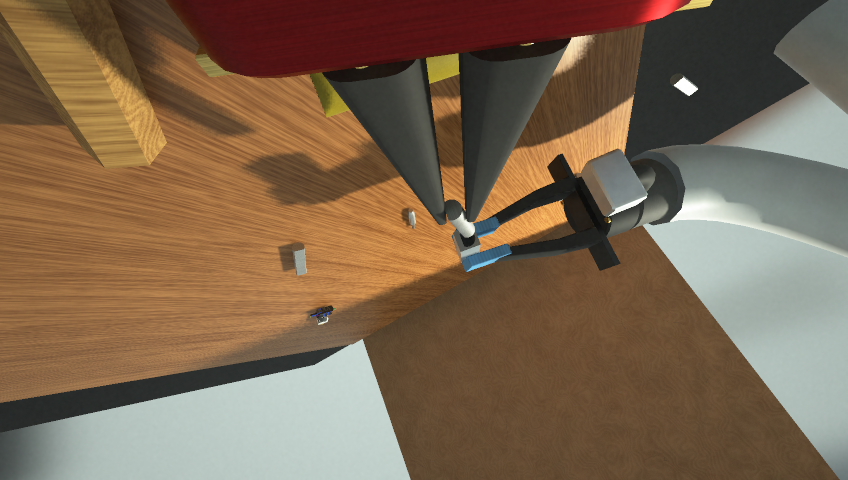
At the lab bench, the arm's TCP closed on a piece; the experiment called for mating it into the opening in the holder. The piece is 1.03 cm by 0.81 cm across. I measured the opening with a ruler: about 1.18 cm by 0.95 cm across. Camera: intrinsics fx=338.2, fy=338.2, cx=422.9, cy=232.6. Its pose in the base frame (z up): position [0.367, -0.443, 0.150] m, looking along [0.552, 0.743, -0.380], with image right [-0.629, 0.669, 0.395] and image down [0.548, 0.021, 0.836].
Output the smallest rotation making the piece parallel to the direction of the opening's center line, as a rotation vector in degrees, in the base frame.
[-1, -1, -9]
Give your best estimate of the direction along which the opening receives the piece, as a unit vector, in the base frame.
[0.59, 0.80, -0.12]
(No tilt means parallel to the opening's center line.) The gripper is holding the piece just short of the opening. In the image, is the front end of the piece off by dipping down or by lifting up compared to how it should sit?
up
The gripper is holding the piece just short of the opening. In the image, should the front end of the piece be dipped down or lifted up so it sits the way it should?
down
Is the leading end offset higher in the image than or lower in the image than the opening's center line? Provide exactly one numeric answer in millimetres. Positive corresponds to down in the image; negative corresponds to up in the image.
-1
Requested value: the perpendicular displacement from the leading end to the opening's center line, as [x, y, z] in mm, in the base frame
[0.1, 0.0, 0.5]
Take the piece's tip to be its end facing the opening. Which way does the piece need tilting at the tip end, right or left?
Left
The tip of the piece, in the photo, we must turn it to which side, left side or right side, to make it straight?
left
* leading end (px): (466, 229)
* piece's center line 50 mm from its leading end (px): (452, 211)
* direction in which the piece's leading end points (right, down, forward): [0.26, 0.16, 0.95]
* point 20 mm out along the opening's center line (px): (466, 231)
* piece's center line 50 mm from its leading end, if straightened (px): (467, 203)
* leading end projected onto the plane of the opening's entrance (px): (466, 237)
